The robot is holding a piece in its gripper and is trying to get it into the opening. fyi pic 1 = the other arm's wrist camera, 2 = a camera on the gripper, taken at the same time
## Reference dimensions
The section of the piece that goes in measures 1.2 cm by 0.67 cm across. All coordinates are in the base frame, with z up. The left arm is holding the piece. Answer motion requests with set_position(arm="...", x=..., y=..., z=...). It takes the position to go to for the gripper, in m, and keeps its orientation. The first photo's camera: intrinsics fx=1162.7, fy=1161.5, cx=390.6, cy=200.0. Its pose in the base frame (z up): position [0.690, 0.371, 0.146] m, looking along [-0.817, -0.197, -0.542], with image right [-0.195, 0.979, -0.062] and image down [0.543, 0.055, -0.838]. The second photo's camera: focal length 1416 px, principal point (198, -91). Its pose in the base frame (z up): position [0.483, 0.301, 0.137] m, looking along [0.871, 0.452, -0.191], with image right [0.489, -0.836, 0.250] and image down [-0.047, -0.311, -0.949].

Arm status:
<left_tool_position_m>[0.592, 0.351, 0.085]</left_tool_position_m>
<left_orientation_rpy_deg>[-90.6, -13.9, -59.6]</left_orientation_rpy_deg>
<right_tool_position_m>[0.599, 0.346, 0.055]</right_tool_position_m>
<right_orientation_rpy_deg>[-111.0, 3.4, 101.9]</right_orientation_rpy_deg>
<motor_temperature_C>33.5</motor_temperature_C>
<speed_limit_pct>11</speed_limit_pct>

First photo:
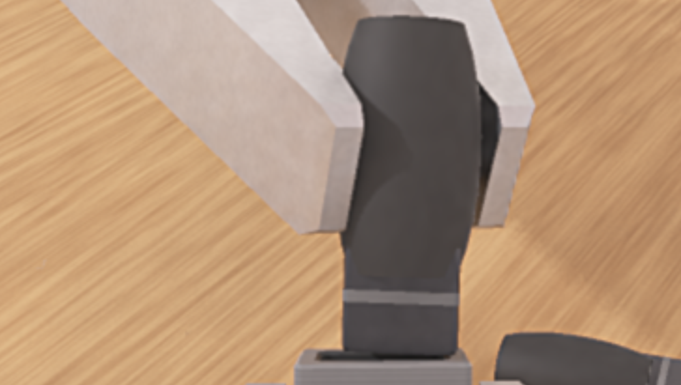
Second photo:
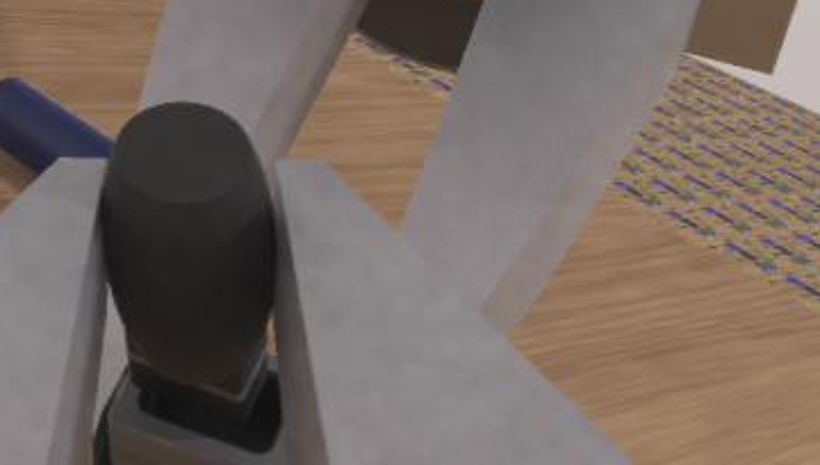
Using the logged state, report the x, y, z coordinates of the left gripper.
[0.592, 0.351, 0.085]
